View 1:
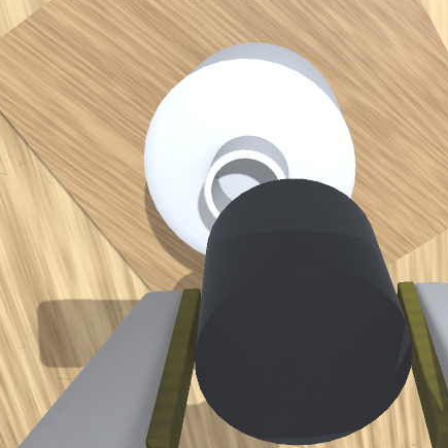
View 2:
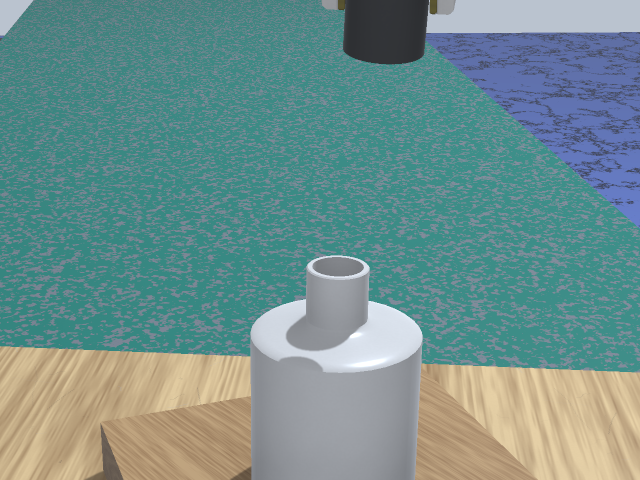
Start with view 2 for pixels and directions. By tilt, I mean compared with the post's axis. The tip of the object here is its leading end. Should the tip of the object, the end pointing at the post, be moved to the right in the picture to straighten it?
Yes
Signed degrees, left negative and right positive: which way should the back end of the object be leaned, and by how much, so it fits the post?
-2°
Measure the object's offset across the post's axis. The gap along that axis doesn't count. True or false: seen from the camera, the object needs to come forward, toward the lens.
True
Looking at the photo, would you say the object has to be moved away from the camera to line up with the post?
No
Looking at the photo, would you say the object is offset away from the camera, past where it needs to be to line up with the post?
Yes
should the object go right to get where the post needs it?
no
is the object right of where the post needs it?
yes
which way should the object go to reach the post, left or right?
left
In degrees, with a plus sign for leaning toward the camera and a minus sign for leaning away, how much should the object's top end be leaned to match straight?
-7°
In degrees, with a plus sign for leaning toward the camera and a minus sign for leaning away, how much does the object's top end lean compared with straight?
+7°
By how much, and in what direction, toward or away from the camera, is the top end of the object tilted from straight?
7° toward the camera
